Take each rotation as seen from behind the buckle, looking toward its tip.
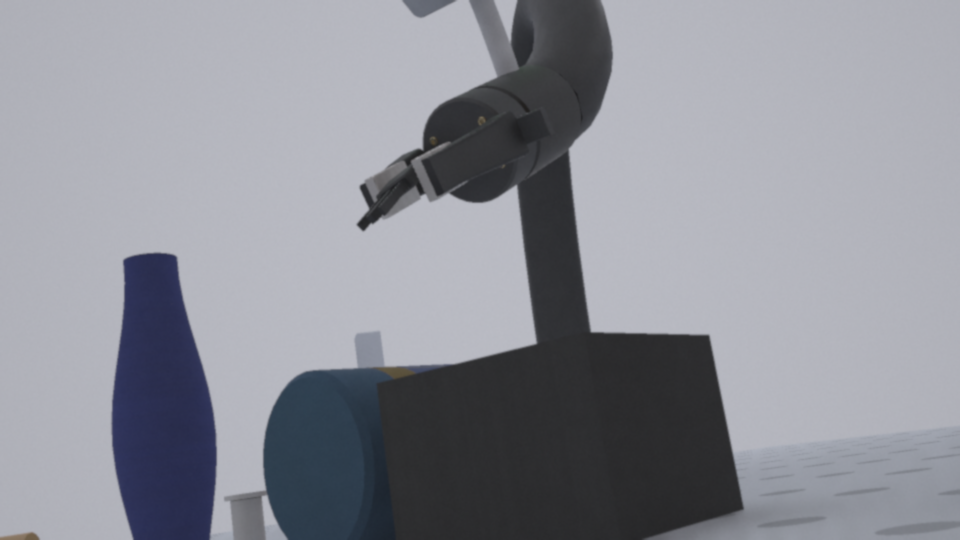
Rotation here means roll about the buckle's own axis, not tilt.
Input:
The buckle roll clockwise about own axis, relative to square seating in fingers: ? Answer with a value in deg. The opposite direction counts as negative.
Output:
+12.5
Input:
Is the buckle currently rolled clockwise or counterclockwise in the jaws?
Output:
Clockwise
